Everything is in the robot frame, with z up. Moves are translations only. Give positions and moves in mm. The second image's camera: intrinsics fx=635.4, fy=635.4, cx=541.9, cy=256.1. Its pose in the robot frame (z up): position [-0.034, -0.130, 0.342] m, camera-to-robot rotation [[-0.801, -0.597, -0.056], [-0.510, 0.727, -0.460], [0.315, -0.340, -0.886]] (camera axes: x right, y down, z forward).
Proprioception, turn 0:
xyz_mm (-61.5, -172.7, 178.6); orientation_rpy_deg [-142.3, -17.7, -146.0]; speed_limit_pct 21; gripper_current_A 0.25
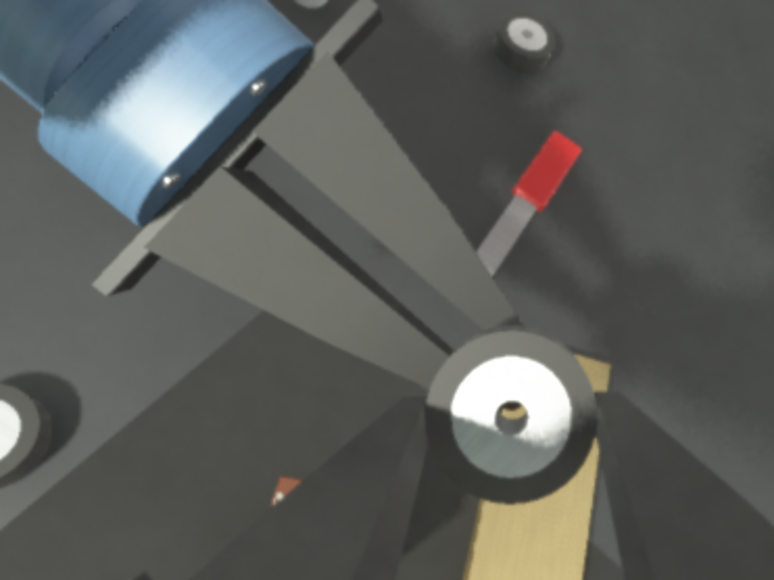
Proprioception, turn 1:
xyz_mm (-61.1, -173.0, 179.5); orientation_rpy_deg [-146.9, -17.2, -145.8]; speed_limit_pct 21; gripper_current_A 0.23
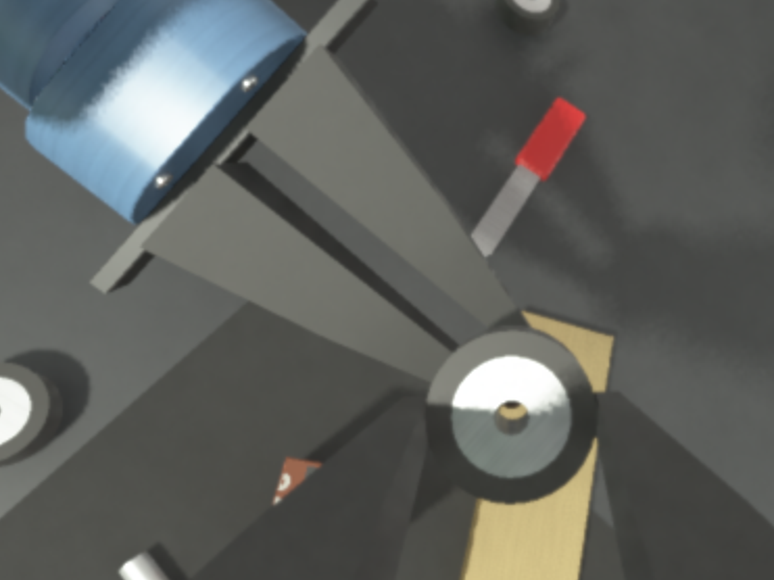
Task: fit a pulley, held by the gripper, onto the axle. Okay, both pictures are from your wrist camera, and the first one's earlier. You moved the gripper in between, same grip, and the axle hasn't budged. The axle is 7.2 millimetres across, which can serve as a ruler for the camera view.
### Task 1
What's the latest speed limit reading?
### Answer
21%

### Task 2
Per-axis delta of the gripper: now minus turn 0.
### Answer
(0.4, -0.3, 0.9)
